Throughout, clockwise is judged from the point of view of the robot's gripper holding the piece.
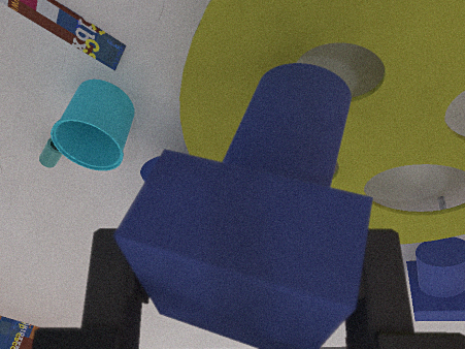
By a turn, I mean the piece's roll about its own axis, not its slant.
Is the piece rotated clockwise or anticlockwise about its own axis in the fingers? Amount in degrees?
1 degree anticlockwise
